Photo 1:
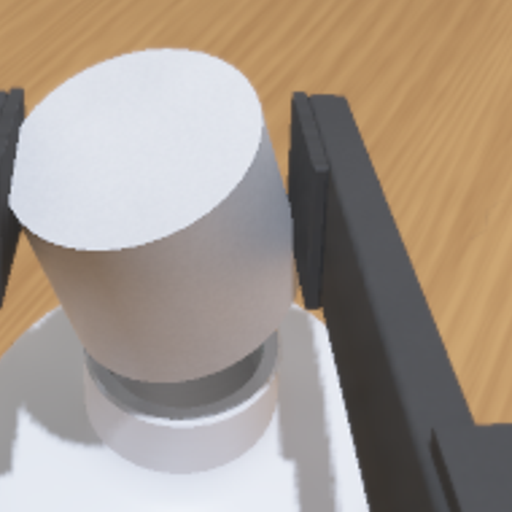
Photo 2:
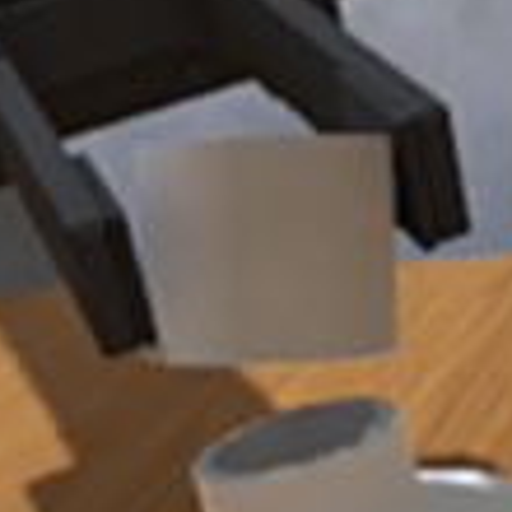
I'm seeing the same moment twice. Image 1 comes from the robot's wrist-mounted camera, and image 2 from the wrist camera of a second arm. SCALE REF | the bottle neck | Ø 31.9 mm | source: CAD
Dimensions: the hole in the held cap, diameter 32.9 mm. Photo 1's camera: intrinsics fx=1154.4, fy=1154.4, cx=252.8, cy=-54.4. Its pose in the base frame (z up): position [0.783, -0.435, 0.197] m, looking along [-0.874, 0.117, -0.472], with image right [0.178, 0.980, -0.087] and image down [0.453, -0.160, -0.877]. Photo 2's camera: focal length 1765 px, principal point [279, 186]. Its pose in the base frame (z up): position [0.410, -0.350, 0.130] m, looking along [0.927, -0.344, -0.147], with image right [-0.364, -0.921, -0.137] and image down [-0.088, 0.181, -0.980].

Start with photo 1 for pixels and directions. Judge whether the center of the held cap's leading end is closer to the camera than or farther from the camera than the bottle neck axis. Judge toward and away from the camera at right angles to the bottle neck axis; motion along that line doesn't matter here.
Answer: farther
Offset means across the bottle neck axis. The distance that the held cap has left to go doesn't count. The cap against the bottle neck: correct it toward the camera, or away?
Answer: toward the camera
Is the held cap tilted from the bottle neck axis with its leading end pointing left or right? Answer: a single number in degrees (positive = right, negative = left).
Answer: 15.6
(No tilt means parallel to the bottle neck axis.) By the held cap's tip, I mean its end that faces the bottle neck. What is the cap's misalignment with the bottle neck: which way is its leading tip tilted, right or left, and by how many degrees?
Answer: Right, 15.6 degrees
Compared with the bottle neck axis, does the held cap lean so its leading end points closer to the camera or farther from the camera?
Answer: farther
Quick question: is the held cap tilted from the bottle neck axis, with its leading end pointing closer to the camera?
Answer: no
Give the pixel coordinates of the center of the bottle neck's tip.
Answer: [183, 338]
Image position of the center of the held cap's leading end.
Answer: [185, 274]
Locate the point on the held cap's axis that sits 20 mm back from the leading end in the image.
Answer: [152, 191]
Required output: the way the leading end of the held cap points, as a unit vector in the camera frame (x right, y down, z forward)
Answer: [0.21, 0.78, 0.59]
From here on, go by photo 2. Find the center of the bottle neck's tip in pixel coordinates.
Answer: [294, 436]
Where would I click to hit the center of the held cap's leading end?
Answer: [271, 353]
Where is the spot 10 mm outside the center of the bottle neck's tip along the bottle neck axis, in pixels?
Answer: [275, 372]
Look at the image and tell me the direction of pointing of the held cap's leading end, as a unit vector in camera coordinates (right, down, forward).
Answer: [0.04, 1.00, -0.02]
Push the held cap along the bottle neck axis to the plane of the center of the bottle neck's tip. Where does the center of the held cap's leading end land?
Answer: [296, 437]
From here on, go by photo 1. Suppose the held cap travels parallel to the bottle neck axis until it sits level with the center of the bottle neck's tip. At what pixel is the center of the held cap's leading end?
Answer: [183, 333]
